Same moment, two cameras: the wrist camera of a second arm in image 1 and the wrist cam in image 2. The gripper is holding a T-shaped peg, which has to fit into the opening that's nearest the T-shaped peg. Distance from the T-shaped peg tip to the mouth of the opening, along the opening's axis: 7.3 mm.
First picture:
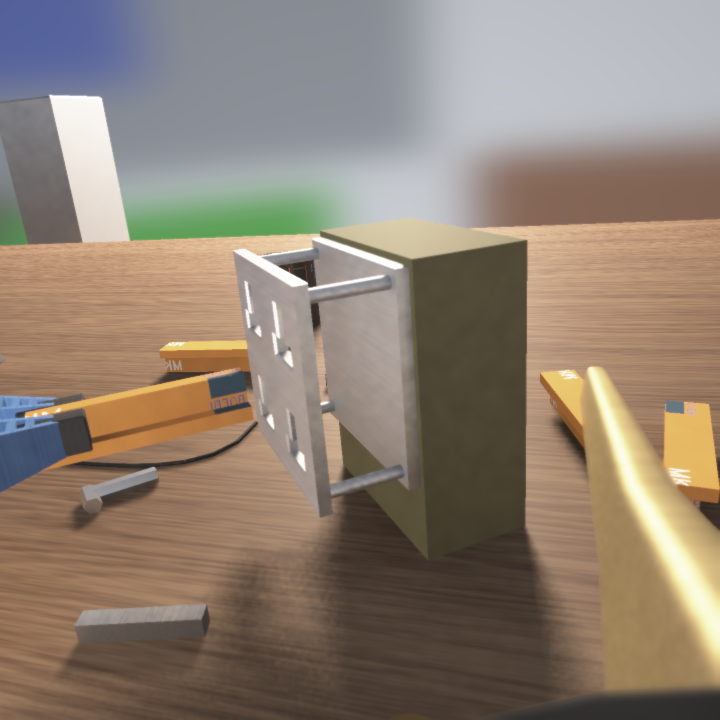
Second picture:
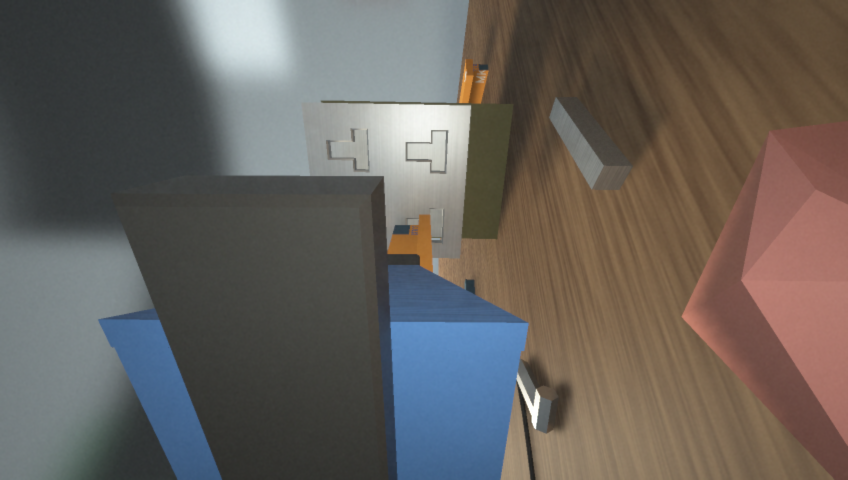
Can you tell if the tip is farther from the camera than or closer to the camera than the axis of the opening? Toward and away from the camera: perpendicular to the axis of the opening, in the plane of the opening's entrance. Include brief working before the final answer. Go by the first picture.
The first picture: tip at [244, 391], opening at [264, 401]
The second picture: tip at [412, 231], opening at [424, 226]
Let g be the gap along the axis, d the offset away from the first picture's camera, and s the offset downward in the first picture
s ≈ -6.1 mm
In the first picture it looks 6.7 mm out along the axis: 0.98 g + 0.2 d = 6.7
In the second picture it looks 2.5 mm out along the axis: 0.32 g + 0.88 d - 0.34 s = 2.5
Solving: g = 7.3 mm, d = -2.2 mm
Answer: closer
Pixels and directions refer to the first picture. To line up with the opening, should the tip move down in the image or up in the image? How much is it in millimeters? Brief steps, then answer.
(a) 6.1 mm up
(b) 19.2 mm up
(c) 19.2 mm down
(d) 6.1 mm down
Tip at [244, 391], opening at [264, 401]
Gap along the axis ≈ 7.3 mm
Pushed straight in, it lands at [262, 387]
Its miss has a component of 14.5 px up in the image
Scale that way ≈ 2.39 px/mm
Offset = 14.5 / 2.39 = 6.1 mm
Answer: d
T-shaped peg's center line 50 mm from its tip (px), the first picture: [118, 419]
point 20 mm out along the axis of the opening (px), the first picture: [217, 412]
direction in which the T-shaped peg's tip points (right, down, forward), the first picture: [0.92, -0.20, 0.35]
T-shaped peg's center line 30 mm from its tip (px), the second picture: [410, 253]
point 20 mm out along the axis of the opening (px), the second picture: [424, 239]
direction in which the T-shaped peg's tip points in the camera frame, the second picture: [0.01, -0.39, 0.92]
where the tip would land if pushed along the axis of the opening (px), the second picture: [413, 226]
